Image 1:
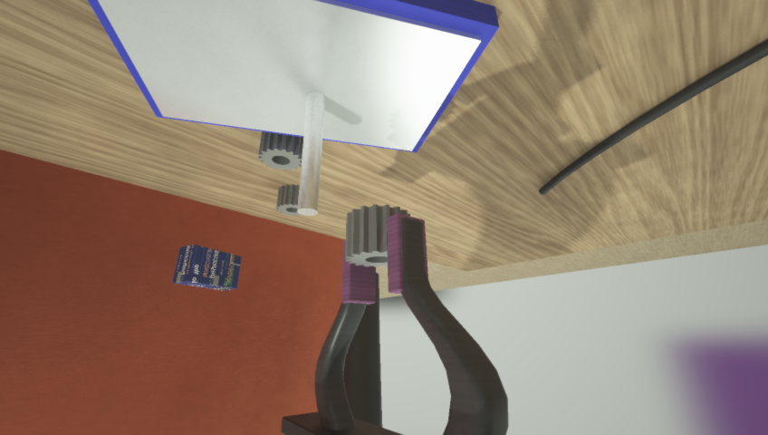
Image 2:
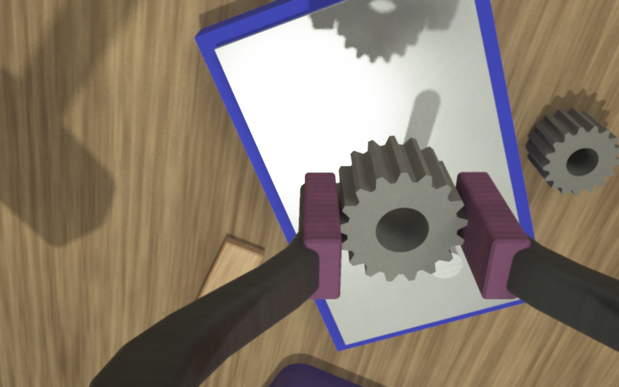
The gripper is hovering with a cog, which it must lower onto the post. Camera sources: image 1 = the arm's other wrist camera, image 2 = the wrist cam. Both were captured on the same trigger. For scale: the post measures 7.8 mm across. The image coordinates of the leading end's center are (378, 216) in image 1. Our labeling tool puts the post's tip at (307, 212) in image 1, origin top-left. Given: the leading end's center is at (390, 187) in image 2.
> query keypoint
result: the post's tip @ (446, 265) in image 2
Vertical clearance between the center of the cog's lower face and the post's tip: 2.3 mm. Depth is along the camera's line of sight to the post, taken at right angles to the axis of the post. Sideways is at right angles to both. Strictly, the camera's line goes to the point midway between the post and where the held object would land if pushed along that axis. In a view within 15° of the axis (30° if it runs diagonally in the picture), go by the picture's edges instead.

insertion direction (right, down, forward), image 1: [-0.02, -0.93, 0.36]
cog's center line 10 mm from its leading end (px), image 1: (378, 242)
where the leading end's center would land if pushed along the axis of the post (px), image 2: (389, 182)
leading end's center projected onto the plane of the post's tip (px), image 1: (378, 211)
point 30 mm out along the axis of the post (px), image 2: (480, 360)
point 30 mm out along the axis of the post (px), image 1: (301, 291)
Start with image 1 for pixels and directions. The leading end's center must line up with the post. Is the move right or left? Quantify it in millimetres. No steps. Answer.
27.0 mm left
